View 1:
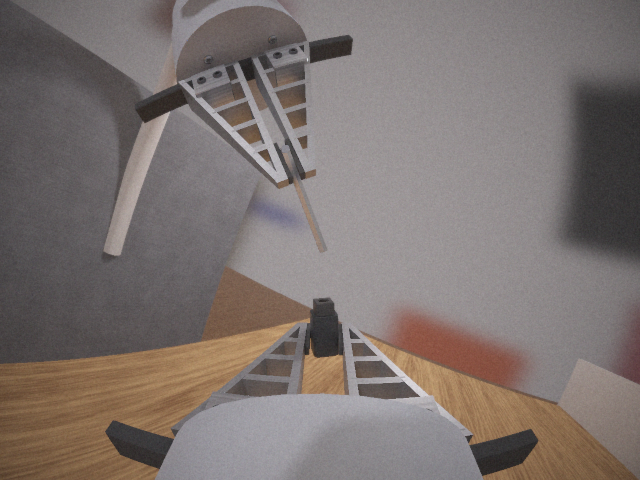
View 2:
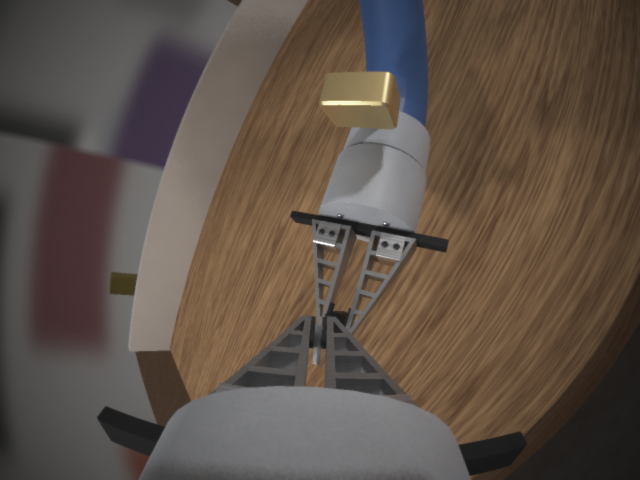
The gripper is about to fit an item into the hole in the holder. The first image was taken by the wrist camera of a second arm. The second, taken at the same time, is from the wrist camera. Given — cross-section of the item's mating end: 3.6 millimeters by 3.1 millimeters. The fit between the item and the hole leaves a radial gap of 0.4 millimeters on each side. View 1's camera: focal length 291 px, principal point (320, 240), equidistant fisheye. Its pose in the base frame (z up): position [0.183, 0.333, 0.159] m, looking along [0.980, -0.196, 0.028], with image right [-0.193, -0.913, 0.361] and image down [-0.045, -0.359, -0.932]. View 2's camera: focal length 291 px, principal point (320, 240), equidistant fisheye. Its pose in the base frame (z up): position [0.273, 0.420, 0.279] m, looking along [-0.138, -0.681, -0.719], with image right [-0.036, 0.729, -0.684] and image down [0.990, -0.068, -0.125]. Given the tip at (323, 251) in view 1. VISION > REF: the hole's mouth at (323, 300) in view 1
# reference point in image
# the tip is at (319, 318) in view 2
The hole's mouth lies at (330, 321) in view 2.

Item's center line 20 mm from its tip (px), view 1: (305, 203)
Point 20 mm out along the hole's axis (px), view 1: (322, 253)
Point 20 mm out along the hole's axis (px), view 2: (319, 325)
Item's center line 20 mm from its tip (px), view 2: (318, 323)
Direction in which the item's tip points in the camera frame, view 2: [0.00, 0.16, 0.99]
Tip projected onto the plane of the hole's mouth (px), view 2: (330, 316)
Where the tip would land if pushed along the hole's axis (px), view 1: (324, 303)

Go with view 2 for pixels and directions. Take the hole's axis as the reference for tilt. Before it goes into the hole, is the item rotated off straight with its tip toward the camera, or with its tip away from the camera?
It's rotated with its tip away from the camera.

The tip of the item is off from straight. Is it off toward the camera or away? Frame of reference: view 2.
away

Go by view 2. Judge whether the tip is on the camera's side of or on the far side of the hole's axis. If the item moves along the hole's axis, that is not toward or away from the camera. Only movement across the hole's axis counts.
Camera's side

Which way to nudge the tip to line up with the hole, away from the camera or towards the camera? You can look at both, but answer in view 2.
Away

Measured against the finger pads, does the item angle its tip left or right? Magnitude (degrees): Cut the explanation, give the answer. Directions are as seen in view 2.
0 degrees

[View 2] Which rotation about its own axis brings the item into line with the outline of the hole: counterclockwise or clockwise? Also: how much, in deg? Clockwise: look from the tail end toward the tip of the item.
Can't tell exactly from this view: probably between 8 degrees clockwise and 34 degrees counterclockwise. I'd look again from closer, or from another side.

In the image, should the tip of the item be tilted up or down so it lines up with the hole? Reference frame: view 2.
down

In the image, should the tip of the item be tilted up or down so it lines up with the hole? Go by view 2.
down
